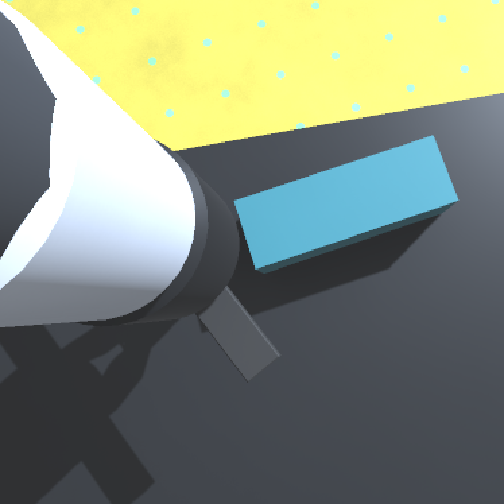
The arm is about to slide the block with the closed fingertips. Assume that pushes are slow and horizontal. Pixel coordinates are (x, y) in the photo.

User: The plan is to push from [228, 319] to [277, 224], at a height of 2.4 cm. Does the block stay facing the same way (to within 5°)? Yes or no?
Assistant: No
